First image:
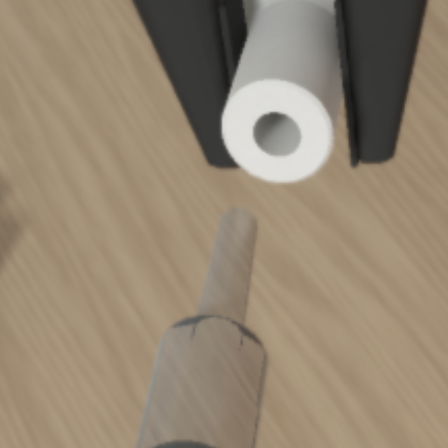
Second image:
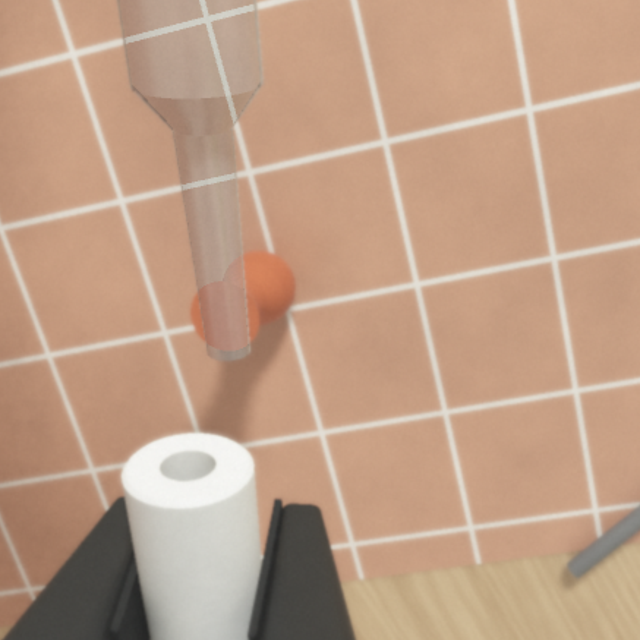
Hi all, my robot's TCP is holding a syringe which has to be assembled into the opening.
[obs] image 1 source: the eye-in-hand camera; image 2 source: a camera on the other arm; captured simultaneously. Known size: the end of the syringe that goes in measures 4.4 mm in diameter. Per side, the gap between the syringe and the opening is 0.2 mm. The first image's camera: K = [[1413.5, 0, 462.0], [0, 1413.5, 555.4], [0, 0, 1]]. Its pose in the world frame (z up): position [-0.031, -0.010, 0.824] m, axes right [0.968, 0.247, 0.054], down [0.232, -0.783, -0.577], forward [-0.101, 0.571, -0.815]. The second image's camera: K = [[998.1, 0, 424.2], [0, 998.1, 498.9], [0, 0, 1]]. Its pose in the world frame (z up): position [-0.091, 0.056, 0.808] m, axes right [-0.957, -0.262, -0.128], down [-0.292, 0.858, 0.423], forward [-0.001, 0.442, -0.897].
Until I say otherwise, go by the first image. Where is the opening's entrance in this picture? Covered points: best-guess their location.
(277, 134)
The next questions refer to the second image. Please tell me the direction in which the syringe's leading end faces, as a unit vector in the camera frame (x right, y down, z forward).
[0.00, 0.83, 0.56]
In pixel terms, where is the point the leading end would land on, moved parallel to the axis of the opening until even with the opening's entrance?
(236, 437)
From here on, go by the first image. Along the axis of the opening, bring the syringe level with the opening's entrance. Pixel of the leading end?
(251, 179)
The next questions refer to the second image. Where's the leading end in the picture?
(228, 351)
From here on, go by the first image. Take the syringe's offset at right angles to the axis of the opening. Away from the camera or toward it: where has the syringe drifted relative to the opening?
Away from it
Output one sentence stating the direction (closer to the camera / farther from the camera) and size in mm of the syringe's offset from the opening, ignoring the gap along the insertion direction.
The syringe is 5.5 mm farther from the camera.
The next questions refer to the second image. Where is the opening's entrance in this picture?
(187, 465)
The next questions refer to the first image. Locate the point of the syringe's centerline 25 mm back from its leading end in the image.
(206, 392)
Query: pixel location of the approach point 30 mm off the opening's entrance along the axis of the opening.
(231, 313)
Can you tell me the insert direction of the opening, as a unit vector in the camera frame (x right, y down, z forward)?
[0.03, -0.70, 0.72]
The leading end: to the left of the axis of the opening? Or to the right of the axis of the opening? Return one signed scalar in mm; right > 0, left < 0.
-1.3
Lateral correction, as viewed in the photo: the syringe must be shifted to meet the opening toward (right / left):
Right
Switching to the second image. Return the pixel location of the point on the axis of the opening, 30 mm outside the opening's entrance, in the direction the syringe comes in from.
(138, 86)
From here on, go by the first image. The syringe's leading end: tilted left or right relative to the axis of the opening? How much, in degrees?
Left, 2°
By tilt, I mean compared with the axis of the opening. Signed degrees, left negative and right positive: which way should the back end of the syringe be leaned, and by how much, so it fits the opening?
-2°
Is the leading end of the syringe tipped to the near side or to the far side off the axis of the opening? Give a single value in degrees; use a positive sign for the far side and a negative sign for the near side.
-1
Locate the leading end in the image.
(239, 223)
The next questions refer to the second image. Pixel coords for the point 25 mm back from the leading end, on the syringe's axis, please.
(189, 16)
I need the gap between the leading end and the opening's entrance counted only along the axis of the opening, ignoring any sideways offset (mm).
8.3 mm
